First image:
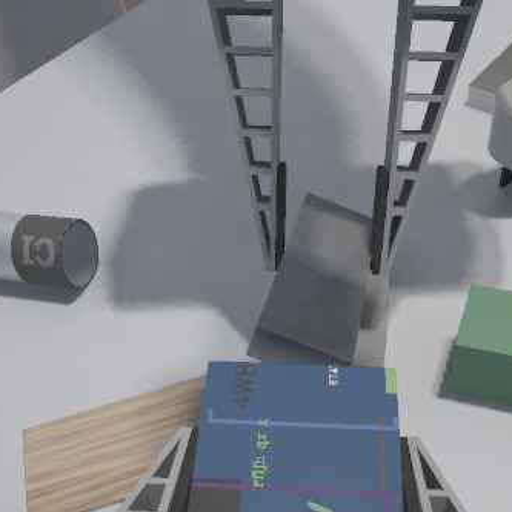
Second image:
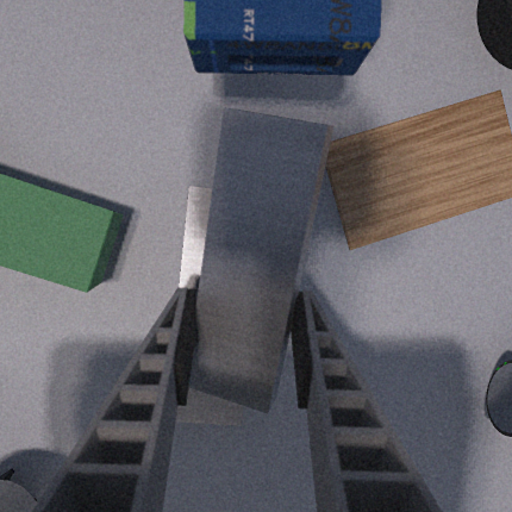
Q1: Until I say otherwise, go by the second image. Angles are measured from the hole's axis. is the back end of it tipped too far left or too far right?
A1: left
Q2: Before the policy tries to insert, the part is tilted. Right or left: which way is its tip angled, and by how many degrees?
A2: Right, 9 degrees
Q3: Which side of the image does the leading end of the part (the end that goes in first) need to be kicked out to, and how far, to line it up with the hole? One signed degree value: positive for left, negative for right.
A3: 9°
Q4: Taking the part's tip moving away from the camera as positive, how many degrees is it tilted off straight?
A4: -15°
